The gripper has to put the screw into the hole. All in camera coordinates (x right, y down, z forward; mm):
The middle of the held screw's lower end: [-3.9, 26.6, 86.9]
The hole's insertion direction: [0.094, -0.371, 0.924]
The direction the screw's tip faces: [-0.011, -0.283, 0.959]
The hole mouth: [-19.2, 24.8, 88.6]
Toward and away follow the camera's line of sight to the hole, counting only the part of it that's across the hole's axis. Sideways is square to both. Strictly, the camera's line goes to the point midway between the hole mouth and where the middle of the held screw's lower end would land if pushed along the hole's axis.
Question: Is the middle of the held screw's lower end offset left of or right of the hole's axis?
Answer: right
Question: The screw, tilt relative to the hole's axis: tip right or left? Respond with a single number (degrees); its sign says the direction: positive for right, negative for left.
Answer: -4
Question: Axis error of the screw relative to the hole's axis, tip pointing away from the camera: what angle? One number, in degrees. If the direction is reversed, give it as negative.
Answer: 7
